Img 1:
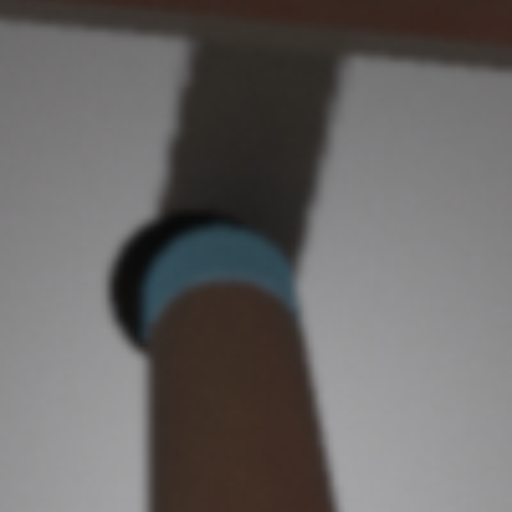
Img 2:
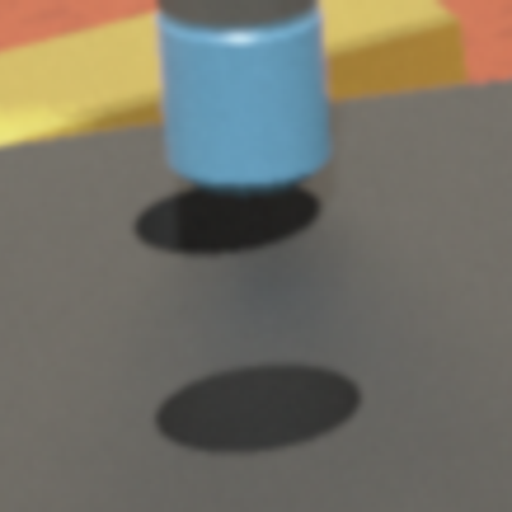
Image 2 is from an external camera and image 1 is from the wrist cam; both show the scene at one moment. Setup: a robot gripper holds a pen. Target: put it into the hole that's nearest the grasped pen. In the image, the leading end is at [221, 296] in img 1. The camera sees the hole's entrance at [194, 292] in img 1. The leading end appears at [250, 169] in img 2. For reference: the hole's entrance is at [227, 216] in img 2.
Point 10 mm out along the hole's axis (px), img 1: [186, 344]
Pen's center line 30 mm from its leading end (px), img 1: [238, 479]
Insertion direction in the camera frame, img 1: [0.00, -0.34, 0.94]
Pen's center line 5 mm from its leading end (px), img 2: [244, 92]
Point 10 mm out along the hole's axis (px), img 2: [204, 63]
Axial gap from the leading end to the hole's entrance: 2.6 mm
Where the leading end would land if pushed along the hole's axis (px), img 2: [255, 208]
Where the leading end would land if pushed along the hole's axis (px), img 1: [222, 283]

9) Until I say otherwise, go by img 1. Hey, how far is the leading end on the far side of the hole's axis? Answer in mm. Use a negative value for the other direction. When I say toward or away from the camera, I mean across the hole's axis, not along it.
-0.9

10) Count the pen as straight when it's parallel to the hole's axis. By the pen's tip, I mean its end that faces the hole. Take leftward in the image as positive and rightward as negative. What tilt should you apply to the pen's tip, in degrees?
-4.2°

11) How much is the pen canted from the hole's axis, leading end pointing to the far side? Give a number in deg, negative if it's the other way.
0.7

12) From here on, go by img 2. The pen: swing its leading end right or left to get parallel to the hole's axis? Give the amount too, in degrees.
Right, 4.2 deg

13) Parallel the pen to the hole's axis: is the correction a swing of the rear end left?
Yes
